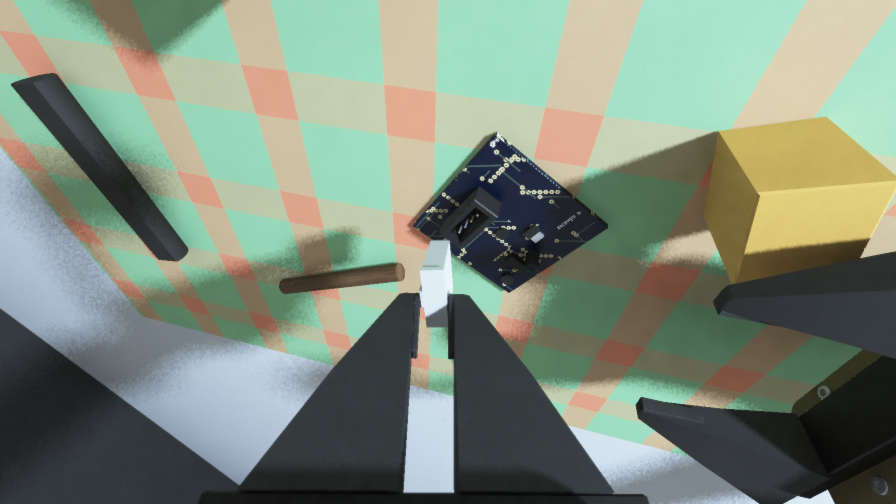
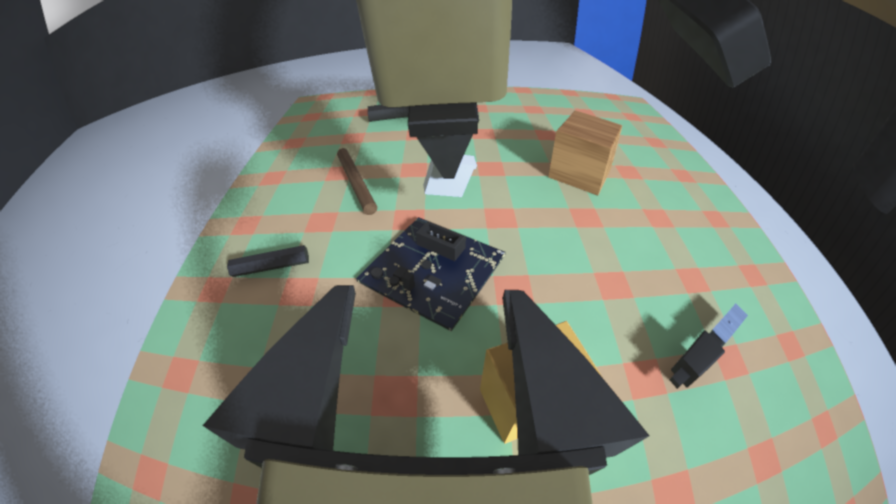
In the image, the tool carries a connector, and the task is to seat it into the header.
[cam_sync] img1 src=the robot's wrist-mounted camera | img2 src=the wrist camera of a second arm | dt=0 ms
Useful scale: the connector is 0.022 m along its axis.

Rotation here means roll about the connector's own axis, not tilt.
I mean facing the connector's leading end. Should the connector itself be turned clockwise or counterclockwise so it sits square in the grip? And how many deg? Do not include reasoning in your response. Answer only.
6.3 deg counterclockwise
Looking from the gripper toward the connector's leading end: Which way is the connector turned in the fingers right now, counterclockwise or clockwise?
Counterclockwise
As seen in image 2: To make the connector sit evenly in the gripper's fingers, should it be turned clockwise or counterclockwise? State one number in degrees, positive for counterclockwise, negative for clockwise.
-6.3
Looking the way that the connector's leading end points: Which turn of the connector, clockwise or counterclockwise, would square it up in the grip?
Clockwise
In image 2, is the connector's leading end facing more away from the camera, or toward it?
Away
